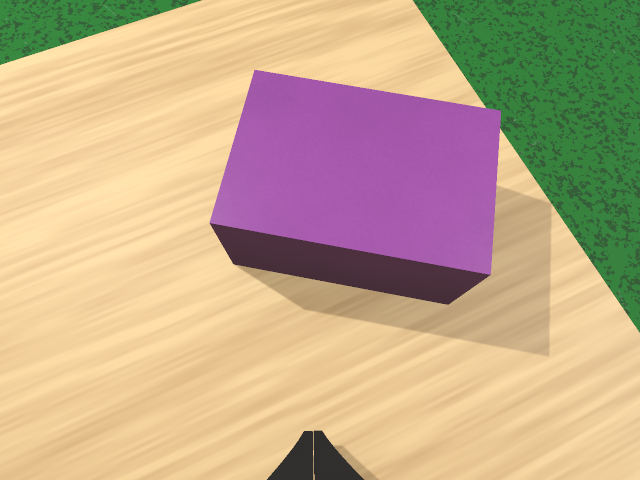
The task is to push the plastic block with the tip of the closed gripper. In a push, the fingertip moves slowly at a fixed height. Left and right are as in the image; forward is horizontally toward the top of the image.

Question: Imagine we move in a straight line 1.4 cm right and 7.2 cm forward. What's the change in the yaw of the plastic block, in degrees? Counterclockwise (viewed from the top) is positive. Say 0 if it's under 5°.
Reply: 0

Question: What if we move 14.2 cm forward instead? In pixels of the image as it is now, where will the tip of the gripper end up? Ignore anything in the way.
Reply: (314, 85)

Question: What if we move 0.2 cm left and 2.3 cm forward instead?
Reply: (307, 370)
